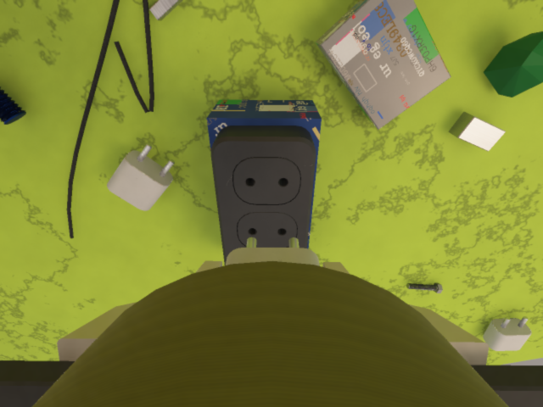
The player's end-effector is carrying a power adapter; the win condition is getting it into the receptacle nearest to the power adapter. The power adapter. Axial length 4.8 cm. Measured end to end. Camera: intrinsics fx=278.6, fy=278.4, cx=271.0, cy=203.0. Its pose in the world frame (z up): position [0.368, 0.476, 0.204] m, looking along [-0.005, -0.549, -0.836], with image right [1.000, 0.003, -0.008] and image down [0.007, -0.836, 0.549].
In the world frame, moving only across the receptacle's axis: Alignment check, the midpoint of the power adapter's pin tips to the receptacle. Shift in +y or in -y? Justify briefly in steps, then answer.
Move right ≈ -3.8 mm, along [1.00, -0.02, 0.00]
Move away from the camera ≈ -6.8 mm, along [-0.02, -1.00, 0.00]
y: -3.8 × -0.02 + -6.8 × -1.0 = 6.9 mm
So: +y
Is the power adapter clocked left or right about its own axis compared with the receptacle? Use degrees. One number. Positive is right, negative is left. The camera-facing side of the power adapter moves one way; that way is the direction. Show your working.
Across its tip, its midline runs from (247, 240) to (298, 240)
Matched to the receptacle, that would run from (247, 240) to (298, 240)
So it's rolled about 0°
So: 0
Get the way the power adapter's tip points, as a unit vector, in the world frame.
[0.00, 0.00, -1.00]
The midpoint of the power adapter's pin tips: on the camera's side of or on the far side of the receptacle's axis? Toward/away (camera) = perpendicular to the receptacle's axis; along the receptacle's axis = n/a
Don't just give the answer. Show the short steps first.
Tip at (272, 240), receptacle at (266, 182)
Gap along the axis ≈ 42.3 mm
Pushed straight in, it lands at (273, 192)
Its miss has a component of 10.2 px away from the camera
Scale that way ≈ 1.5 px/mm
Offset = 10.2 / 1.5 = 6.8 mm
So: far side
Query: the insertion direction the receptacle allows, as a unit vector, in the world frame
[0.00, 0.00, -1.00]
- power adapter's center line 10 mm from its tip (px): (272, 255)
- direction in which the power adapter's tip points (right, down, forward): [0.01, -0.55, 0.84]
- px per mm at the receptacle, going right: 1.7
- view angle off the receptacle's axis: 29 degrees
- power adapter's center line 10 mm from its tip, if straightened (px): (272, 255)
